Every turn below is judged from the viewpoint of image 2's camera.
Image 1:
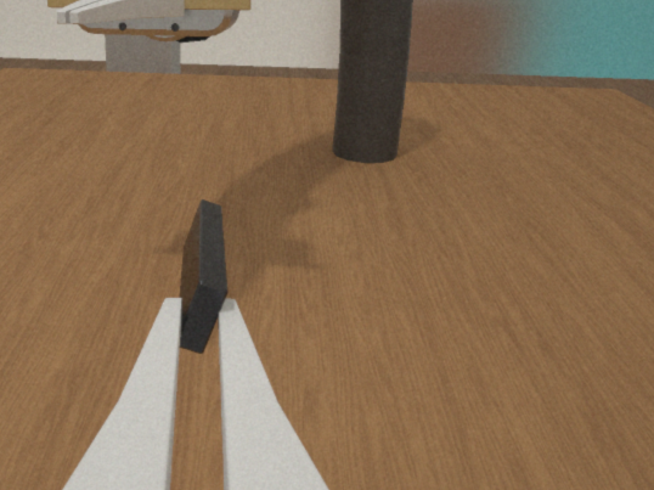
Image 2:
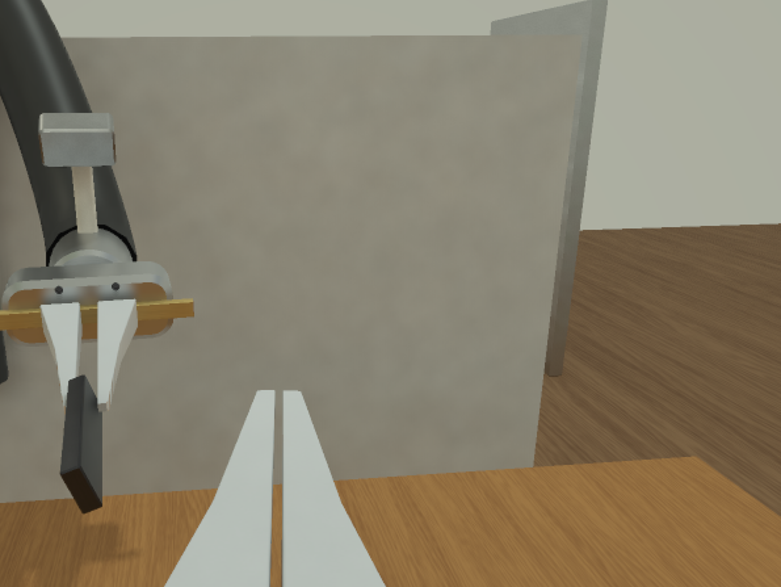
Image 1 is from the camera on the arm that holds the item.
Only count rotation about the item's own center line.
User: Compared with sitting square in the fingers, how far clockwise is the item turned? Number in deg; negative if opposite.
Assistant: -18.7
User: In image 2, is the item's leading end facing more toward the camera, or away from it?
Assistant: Toward
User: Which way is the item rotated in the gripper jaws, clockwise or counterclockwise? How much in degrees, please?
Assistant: Counterclockwise, 18.7°
